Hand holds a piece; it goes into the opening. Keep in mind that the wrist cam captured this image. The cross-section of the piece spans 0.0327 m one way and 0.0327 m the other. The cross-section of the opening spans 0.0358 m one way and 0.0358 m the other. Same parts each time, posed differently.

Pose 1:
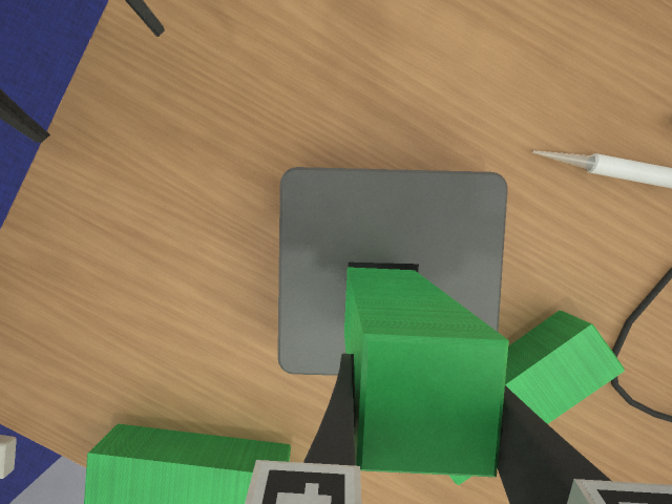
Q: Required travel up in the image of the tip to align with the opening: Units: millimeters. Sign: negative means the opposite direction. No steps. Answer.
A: 0

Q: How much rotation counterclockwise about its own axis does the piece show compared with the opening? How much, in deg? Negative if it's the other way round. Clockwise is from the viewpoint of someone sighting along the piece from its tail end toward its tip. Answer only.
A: -1

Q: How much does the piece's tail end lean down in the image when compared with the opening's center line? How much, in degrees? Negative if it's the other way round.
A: 0
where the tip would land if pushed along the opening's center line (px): [377, 297]

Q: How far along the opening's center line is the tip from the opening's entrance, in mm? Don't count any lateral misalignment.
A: Can't tell exactly when looking along the axis: probably 0 to 19 mm. A look from the side would settle it.

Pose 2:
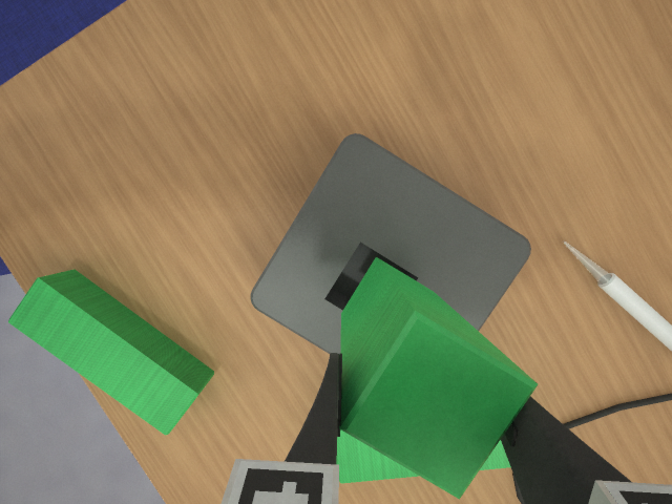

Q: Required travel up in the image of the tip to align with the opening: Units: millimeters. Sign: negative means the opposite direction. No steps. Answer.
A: 4

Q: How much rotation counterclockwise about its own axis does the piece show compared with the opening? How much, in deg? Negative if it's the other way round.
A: 1

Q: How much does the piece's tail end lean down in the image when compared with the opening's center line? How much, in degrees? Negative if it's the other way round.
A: -1
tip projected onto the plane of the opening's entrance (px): [384, 295]

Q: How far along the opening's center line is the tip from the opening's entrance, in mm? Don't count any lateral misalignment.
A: Can't tell exactly when looking along the axis: probably 3 to 26 mm. A look from the side would settle it.

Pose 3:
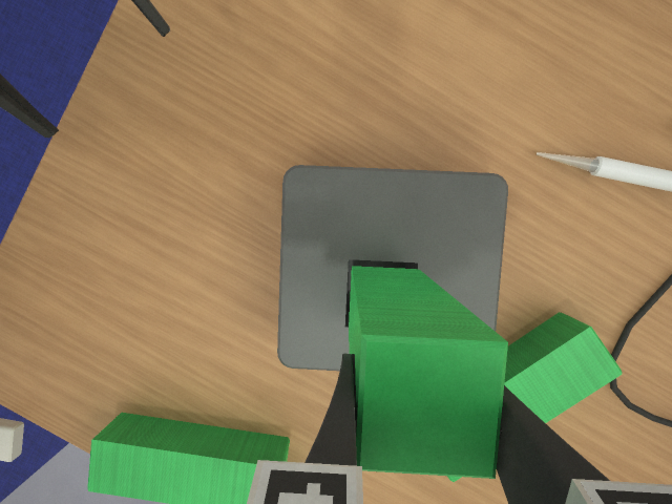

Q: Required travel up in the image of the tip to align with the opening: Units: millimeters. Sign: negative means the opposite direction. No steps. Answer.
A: 0

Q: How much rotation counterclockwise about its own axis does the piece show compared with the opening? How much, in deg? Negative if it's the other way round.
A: 0

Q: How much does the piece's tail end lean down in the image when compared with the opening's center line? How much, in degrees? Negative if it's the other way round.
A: 0
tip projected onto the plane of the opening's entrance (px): [381, 295]

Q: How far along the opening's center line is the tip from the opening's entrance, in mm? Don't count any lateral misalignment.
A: Can't tell exactly when looking along the axis: probably 0 to 23 mm. A look from the side would settle it.

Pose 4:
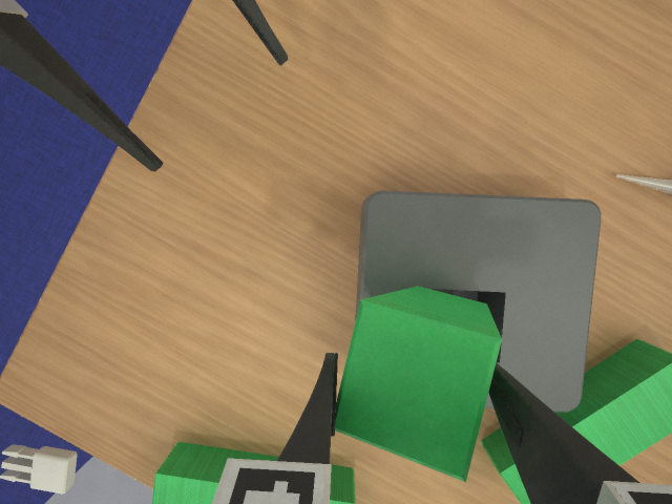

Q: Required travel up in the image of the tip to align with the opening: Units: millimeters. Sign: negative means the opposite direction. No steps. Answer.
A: -1

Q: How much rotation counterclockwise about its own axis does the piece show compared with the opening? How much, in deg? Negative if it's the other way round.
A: -10

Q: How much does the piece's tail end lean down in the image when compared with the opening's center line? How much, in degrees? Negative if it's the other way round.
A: -8
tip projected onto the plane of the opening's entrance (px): [440, 324]
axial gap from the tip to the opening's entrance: 6 mm

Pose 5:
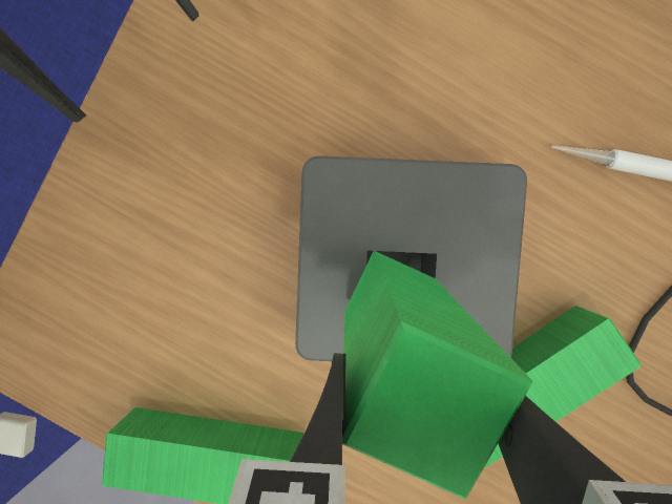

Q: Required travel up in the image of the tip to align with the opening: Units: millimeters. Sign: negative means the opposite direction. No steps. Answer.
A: 2

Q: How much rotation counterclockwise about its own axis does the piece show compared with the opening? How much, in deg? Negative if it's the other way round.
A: -22

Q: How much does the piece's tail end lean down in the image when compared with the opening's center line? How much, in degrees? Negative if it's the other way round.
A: 3
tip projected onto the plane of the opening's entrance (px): [387, 289]

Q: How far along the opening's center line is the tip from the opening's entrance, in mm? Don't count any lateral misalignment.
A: Can't tell exactly when looking along the axis: probably 0 to 23 mm. A look from the side would settle it.

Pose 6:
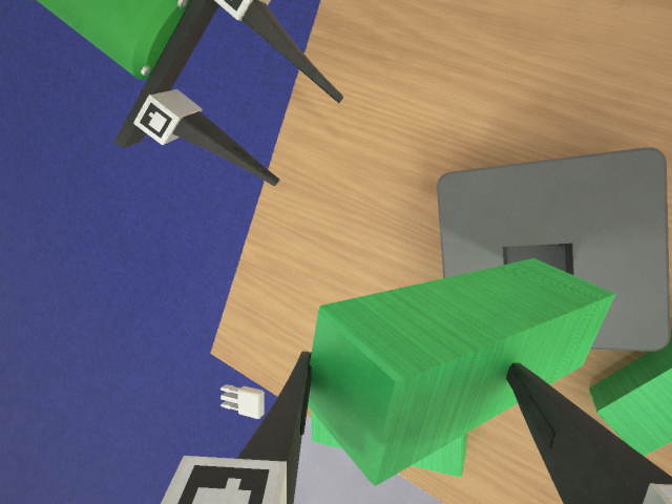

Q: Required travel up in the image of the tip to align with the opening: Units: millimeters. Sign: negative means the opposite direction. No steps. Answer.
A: 1

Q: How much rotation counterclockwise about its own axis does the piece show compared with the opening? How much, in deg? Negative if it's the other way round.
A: -23
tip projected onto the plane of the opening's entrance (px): [546, 279]

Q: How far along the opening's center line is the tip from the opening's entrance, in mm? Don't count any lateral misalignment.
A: Can't tell exactly when looking along the axis: probably 58 to 86 mm. A look from the side would settle it.
